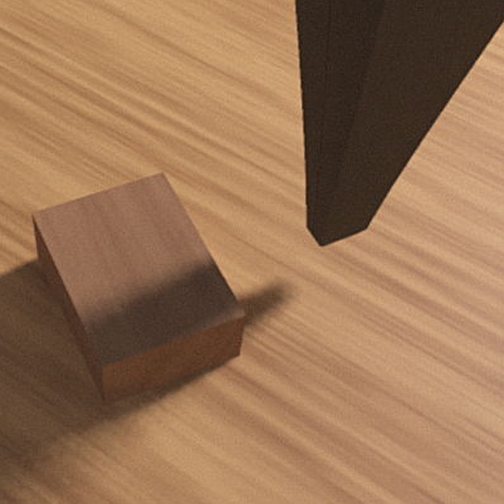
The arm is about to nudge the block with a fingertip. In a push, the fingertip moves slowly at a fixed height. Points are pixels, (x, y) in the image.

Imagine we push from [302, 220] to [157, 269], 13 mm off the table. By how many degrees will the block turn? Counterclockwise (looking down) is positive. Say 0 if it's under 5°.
0
